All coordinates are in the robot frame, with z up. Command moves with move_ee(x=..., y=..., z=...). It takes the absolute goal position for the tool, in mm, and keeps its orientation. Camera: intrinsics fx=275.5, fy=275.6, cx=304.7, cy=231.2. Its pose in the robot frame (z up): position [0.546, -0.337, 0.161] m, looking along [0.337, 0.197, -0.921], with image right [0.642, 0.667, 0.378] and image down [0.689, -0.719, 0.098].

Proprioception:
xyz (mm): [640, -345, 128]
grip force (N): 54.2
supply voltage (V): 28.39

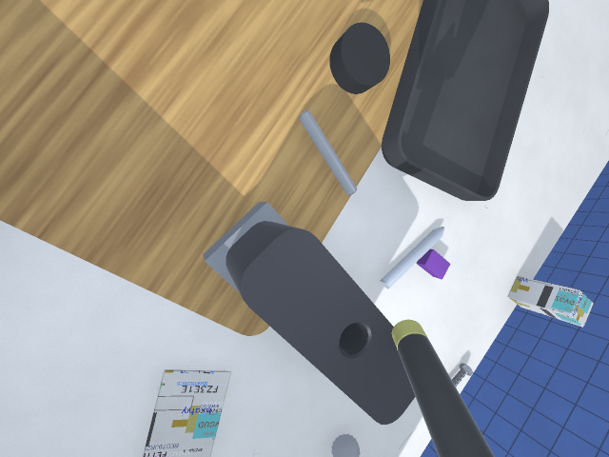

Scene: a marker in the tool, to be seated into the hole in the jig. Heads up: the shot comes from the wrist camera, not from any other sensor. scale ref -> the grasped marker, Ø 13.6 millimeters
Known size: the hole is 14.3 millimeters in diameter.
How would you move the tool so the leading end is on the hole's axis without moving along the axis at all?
move_ee(x=623, y=-363, z=128)
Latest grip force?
54.2 N
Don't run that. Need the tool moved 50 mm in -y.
move_ee(x=640, y=-395, z=128)
